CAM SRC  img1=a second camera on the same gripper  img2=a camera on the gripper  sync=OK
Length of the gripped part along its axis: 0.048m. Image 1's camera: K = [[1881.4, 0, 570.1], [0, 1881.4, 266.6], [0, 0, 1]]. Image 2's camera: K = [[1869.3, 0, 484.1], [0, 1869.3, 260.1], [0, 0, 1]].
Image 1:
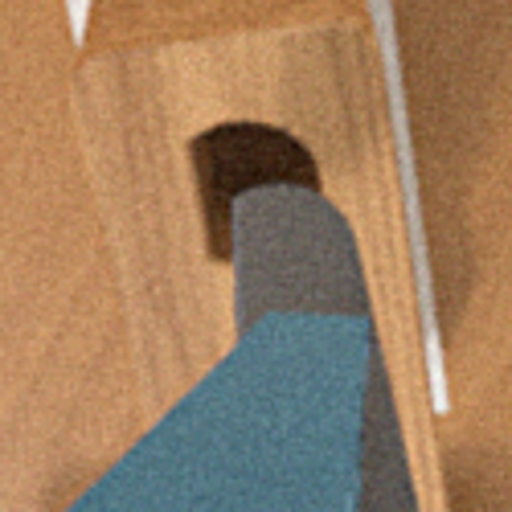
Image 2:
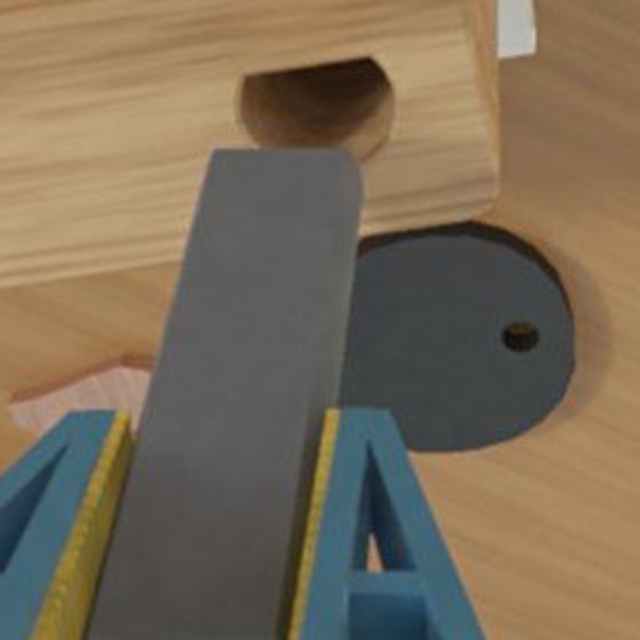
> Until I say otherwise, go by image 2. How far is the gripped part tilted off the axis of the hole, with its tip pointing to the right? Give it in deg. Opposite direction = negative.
+1

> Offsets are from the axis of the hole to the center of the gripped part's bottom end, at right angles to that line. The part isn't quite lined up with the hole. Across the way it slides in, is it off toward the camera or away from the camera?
away

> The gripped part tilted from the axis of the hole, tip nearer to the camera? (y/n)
Yes

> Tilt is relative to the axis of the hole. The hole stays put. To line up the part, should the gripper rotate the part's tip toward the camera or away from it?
Rotate the tip 2° away from the camera.

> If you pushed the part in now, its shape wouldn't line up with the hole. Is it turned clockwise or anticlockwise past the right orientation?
It's turned clockwise past it.

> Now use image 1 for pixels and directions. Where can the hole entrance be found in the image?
(245, 194)

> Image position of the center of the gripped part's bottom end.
(279, 254)

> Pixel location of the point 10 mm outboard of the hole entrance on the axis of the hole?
(247, 247)

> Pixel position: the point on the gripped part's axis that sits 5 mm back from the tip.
(283, 284)

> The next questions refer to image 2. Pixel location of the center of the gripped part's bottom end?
(284, 182)

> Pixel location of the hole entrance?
(317, 108)

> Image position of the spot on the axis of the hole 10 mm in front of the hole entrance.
(306, 177)

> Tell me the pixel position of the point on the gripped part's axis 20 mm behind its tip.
(251, 353)

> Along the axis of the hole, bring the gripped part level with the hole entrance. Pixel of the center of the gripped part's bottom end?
(293, 136)

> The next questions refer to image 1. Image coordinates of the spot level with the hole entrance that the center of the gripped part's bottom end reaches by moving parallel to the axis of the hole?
(276, 219)

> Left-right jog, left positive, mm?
2 mm

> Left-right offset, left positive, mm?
-2 mm

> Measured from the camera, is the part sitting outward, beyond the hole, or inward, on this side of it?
Outward

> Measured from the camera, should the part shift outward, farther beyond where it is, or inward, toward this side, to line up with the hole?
Inward
